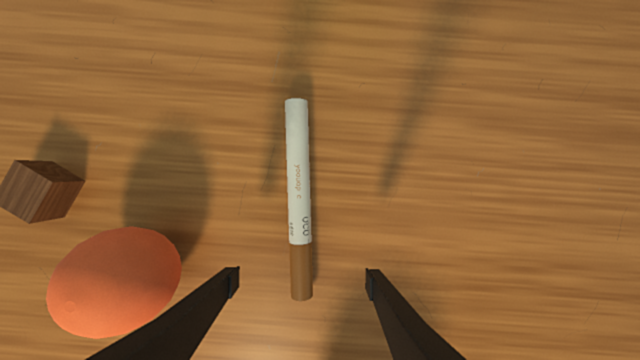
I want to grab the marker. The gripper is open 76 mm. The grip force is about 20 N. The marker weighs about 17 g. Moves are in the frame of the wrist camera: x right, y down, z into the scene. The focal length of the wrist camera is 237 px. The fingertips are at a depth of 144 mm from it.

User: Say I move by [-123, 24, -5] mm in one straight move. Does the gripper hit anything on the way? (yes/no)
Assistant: yes
